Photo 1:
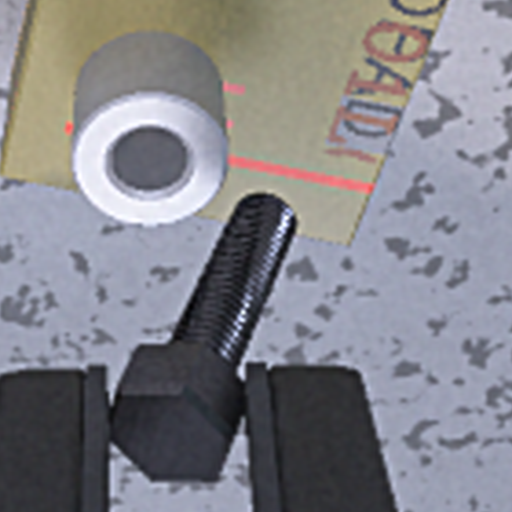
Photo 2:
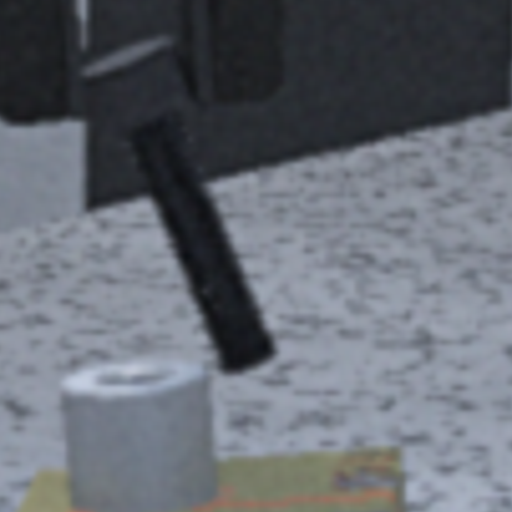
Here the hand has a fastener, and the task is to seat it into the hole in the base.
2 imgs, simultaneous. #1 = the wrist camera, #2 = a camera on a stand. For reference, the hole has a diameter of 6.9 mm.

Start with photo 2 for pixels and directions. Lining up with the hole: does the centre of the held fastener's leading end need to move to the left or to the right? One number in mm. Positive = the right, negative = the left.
-10.9

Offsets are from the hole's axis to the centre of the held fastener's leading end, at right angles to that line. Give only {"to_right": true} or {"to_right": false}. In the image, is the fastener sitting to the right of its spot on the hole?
{"to_right": true}

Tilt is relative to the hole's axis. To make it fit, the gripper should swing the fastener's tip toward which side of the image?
Left

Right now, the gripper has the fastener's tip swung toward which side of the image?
Right

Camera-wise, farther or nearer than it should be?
Nearer

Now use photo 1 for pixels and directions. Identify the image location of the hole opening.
(149, 163)

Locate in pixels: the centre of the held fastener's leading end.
(265, 219)

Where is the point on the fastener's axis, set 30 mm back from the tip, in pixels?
(169, 429)

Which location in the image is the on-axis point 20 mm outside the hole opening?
(151, 300)

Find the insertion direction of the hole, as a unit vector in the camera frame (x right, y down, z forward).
[0.11, -0.55, 0.83]

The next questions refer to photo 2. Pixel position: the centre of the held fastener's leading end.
(250, 364)

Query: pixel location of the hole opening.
(134, 376)

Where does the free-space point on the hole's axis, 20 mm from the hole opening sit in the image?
(115, 165)

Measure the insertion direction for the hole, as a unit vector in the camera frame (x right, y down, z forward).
[0.08, 0.98, 0.18]

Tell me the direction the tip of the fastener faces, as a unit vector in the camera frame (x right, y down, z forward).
[0.38, 0.90, 0.20]

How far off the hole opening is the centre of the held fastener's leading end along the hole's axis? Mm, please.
1.0 mm

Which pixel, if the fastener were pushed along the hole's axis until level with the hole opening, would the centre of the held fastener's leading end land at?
(251, 374)

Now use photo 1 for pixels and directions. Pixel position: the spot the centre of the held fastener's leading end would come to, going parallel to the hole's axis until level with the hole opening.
(264, 212)

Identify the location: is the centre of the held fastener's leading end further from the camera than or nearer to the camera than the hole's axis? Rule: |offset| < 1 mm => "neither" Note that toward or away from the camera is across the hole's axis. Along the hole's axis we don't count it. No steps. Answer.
further

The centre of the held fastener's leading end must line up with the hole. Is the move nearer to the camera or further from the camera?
nearer
